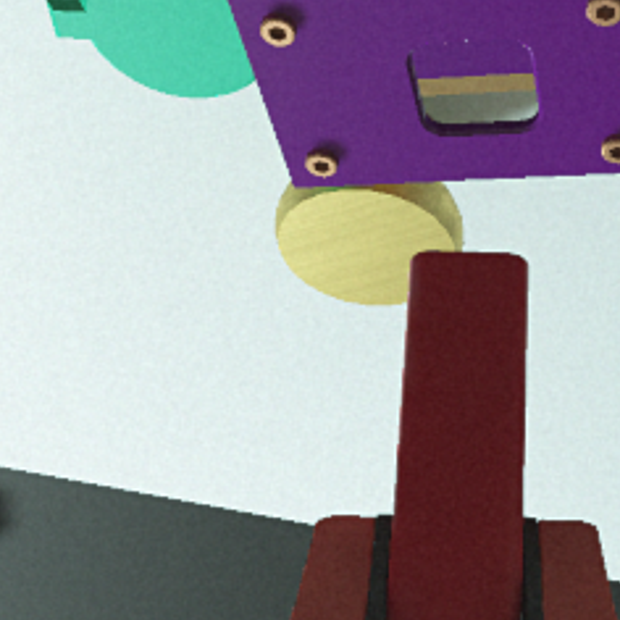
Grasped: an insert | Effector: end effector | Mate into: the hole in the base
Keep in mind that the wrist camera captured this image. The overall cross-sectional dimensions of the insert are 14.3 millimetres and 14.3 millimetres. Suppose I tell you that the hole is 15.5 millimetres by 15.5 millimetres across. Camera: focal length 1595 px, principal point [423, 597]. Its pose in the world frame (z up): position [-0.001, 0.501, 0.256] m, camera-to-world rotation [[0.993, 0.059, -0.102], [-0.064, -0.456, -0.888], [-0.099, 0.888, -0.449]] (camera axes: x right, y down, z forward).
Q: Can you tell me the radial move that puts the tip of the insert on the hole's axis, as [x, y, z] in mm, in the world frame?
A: [-1.6, 2.4, 0.0]
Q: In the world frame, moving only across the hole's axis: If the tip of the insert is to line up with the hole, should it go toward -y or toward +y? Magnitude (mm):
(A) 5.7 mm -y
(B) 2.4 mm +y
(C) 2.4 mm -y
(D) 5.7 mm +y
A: B
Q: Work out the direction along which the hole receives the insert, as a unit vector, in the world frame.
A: [0.00, 0.00, -1.00]
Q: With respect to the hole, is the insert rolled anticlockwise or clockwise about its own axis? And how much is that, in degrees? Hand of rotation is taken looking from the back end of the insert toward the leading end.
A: Clockwise, 9°
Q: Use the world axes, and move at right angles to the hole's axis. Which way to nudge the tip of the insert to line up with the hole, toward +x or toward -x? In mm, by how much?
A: -x, 1.6 mm
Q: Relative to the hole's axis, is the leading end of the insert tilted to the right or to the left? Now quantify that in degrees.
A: Left, 3°
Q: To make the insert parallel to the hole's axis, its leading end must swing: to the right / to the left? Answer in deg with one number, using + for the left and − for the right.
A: -3
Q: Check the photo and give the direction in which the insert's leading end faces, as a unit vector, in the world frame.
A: [-0.05, -0.03, -1.00]
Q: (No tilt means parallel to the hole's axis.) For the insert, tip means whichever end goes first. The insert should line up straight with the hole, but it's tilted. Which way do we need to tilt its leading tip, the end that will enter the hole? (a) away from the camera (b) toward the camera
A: b
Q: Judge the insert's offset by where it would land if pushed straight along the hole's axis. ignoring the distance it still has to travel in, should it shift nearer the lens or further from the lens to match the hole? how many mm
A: nearer the lens, 2.2 mm
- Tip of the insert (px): [468, 286]
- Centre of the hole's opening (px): [475, 89]
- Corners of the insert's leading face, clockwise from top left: [415, 249], [524, 253], [519, 321], [416, 317]
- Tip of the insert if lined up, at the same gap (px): [454, 273]
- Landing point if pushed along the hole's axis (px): [488, 103]
